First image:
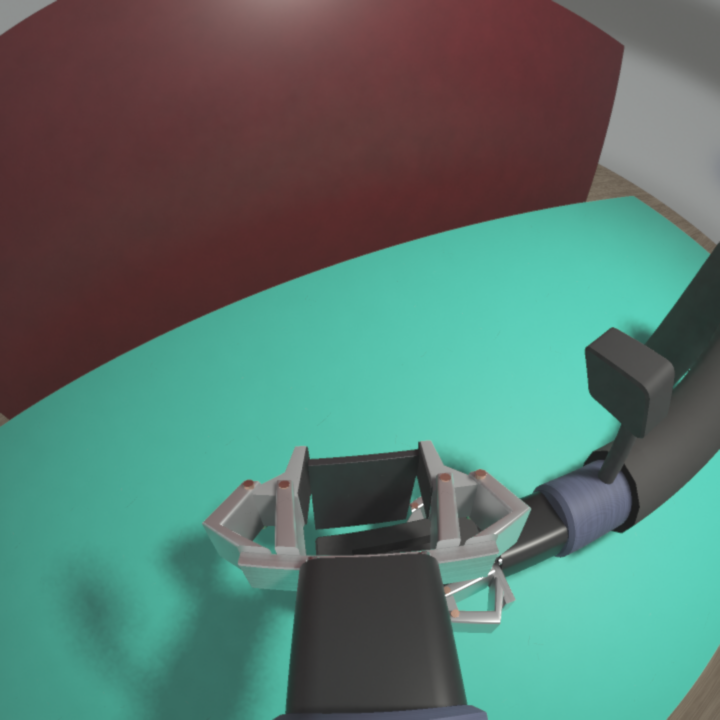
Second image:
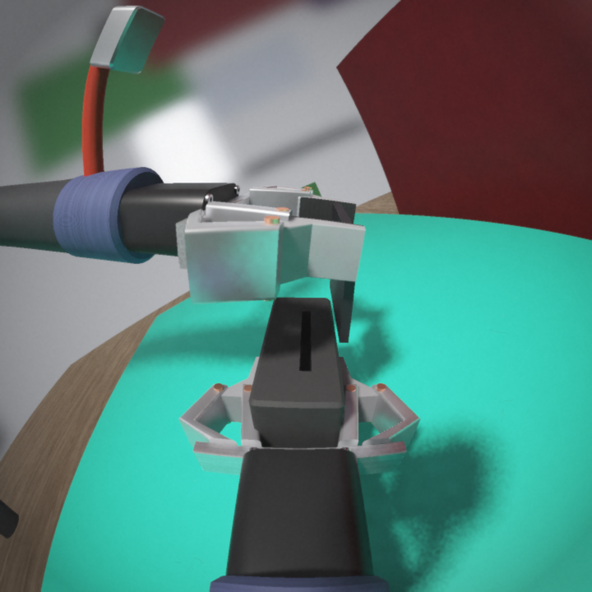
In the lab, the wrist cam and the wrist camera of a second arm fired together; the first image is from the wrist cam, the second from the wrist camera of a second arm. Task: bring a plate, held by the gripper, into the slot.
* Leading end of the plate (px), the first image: (360, 522)
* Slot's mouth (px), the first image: (399, 545)
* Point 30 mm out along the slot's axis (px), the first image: (399, 515)
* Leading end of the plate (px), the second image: (337, 311)
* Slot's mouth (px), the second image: (306, 336)
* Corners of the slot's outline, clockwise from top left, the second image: (302, 311), (310, 311), (311, 371), (299, 370)
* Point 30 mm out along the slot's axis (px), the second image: (306, 279)
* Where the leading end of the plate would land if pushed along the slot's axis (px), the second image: (337, 318)
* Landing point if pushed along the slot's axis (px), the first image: (361, 526)

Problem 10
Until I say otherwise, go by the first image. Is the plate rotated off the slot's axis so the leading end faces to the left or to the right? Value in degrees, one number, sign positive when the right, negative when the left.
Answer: -7

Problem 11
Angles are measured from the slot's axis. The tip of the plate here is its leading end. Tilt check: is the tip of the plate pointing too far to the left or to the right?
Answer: left

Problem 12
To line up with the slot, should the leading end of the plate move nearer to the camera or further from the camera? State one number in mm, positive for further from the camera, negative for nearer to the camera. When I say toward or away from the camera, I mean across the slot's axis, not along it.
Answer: -15.3

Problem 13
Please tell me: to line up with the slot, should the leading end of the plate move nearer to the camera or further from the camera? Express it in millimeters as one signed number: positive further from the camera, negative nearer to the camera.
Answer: -15.3

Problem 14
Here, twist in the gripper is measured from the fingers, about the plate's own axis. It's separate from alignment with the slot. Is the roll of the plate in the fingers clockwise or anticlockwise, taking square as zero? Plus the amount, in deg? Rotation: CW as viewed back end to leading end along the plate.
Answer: 8° anticlockwise

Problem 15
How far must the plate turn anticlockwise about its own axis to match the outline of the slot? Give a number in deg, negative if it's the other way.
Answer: -1

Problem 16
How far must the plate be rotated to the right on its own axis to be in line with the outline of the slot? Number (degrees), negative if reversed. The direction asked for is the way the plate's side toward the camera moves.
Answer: -1
